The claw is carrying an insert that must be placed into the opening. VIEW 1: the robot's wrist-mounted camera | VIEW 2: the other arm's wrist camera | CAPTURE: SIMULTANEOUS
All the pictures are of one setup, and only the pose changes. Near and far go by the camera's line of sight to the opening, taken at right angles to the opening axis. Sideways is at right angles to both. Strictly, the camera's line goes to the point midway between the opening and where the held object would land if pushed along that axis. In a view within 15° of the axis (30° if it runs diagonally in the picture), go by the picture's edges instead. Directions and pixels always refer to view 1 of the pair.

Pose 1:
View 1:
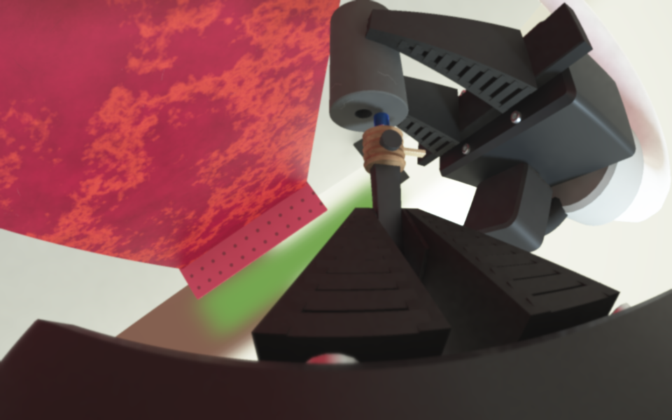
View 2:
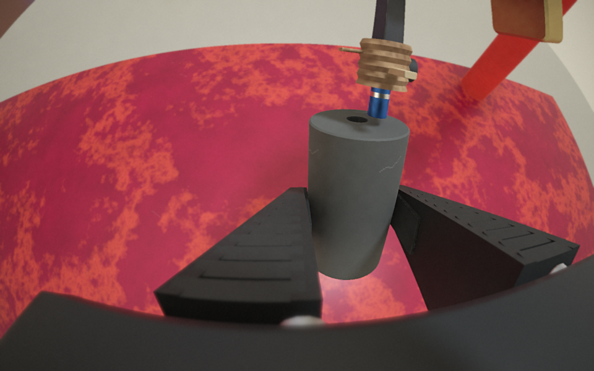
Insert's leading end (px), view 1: [381, 116]
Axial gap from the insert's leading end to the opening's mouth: 2.4 mm

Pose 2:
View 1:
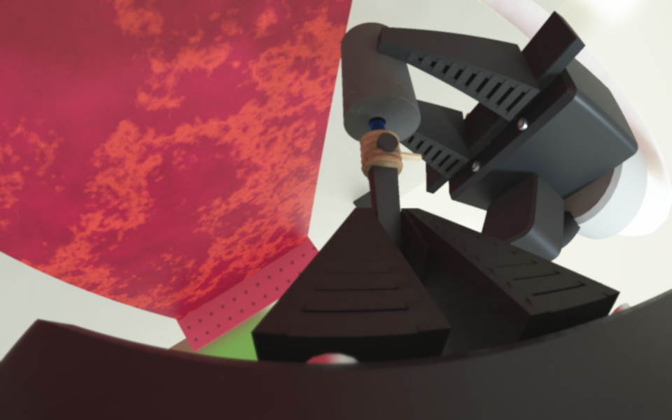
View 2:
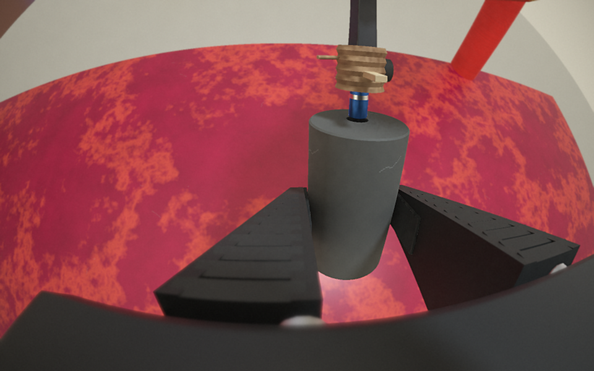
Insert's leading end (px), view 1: [377, 124]
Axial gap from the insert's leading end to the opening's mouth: 0.8 mm

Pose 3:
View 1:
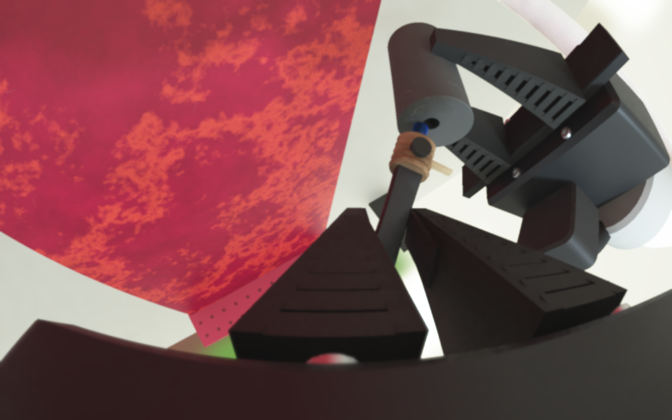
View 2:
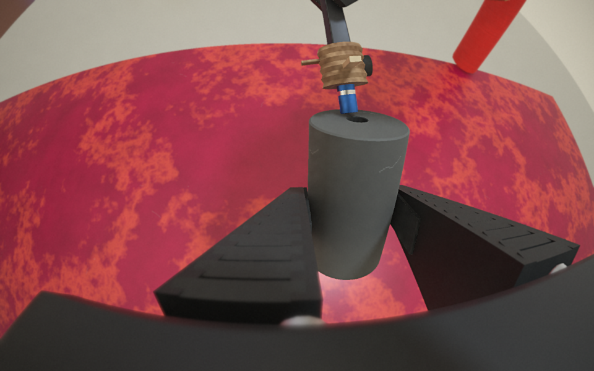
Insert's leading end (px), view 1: [421, 126]
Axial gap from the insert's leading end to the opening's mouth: 0.9 mm

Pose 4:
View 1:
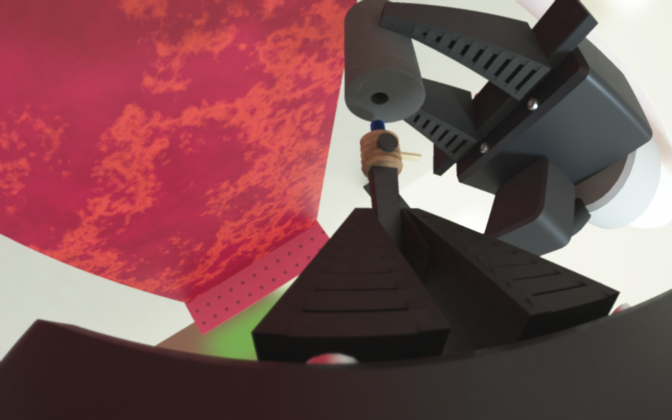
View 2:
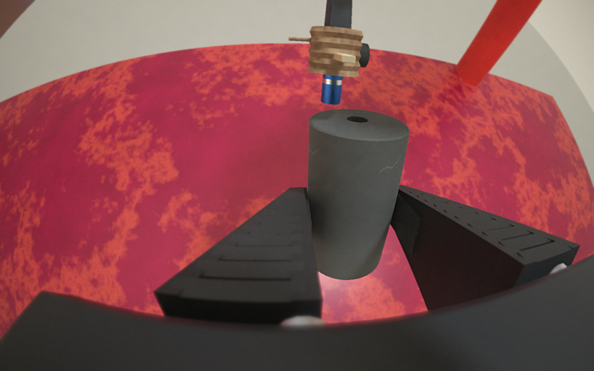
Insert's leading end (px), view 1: [377, 124]
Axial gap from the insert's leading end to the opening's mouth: 4.9 mm

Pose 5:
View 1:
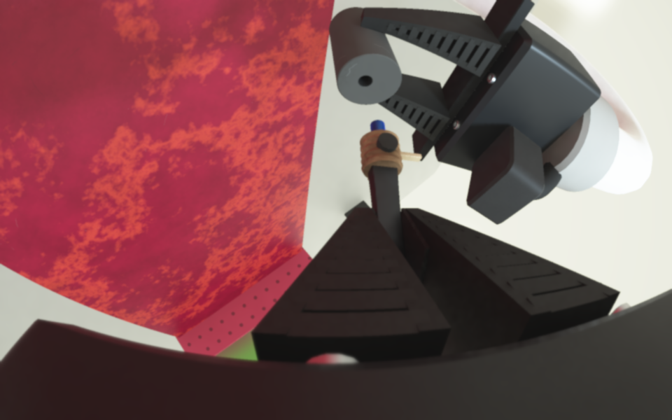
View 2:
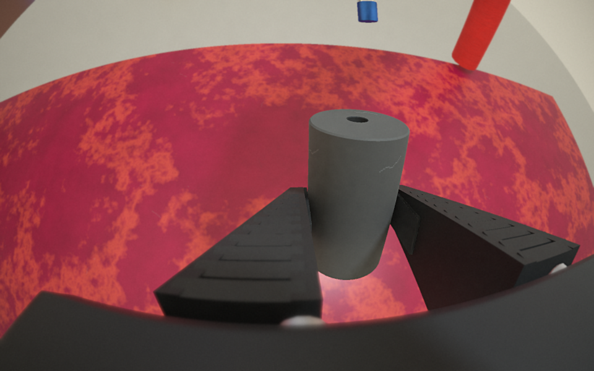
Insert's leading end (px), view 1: [377, 124]
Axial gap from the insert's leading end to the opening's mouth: 26.9 mm
